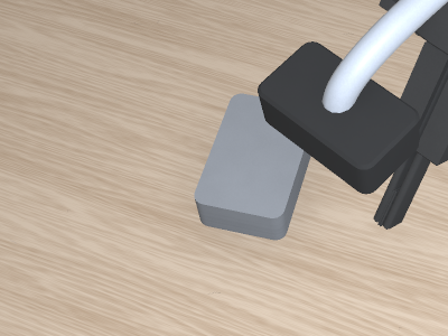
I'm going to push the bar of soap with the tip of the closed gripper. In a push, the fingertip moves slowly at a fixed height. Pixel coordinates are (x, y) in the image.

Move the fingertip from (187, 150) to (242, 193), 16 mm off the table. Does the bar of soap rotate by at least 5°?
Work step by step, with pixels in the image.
In the image, it goes mostly right.
The center of mass is at (258, 165). Projected to the push's height, it's at (257, 161).
The push's line passes below the center of mass.
Pushing right, below the center of mass, turns it counterclockwise.
Answer: Yes
